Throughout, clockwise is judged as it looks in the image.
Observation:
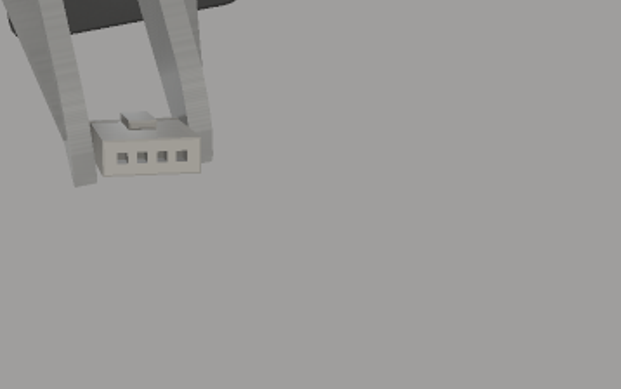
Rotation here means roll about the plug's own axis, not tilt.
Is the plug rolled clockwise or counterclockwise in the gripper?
Clockwise
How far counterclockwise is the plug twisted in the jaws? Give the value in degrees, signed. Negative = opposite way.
-9
